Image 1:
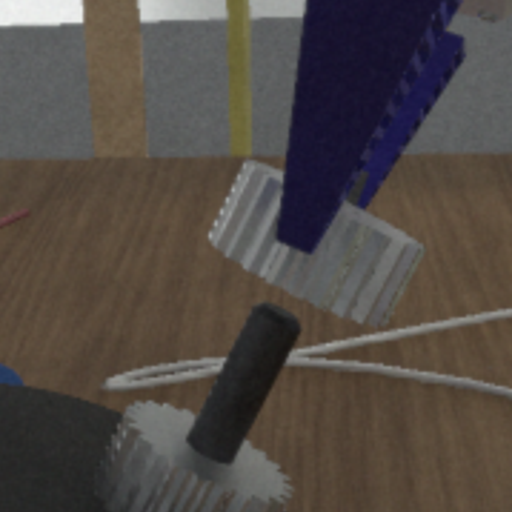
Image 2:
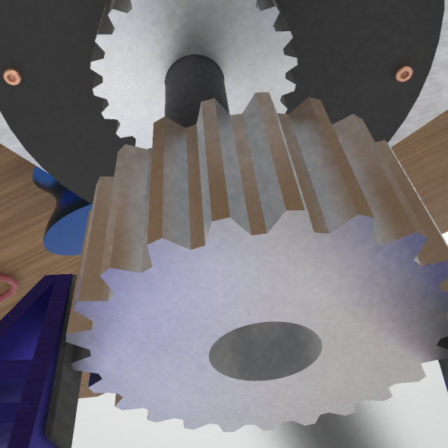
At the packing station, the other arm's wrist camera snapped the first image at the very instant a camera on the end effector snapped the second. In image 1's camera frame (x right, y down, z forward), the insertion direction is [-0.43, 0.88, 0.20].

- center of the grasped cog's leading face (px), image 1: (296, 279)
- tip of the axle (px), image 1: (281, 311)
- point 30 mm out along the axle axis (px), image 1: (335, 205)
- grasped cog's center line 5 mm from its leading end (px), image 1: (305, 261)
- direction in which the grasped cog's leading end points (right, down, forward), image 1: [-0.43, 0.88, 0.20]
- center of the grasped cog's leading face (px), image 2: (245, 233)
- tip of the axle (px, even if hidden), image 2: (203, 197)
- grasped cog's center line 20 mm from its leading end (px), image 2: (264, 346)
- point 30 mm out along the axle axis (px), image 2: (214, 352)
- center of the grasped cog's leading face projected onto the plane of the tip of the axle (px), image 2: (239, 193)
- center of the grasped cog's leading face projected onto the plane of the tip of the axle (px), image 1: (278, 314)
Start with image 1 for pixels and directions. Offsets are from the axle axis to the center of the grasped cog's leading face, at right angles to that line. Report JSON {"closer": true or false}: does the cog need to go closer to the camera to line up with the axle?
{"closer": false}
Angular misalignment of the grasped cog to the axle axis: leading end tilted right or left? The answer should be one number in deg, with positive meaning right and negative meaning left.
0
